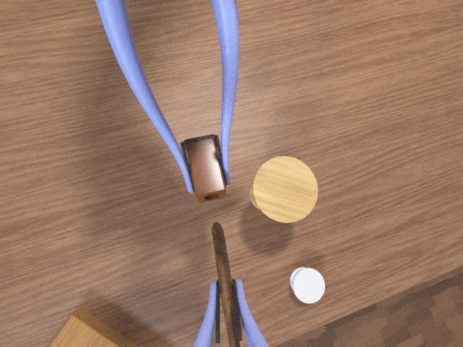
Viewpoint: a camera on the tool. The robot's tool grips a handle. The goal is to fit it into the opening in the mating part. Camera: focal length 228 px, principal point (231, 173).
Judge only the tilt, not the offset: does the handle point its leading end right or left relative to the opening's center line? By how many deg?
3° right
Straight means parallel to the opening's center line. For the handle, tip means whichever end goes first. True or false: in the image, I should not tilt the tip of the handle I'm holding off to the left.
False
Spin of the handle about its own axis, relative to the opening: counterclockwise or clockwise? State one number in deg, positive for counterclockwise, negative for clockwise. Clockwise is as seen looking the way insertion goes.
+17
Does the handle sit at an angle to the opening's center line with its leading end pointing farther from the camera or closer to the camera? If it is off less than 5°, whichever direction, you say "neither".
Farther
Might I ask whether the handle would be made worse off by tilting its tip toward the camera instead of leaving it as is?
No
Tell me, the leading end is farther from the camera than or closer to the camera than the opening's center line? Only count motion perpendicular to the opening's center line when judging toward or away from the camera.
Closer
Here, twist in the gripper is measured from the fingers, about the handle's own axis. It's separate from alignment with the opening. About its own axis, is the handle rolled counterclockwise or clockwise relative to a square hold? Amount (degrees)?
18° counterclockwise
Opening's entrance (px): (212, 197)
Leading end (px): (216, 223)
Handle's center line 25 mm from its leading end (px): (223, 267)
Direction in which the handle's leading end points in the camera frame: [-0.17, -0.87, 0.45]
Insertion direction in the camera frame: [-0.23, -0.93, 0.29]
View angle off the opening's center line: 78°
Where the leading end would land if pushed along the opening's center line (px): (210, 193)
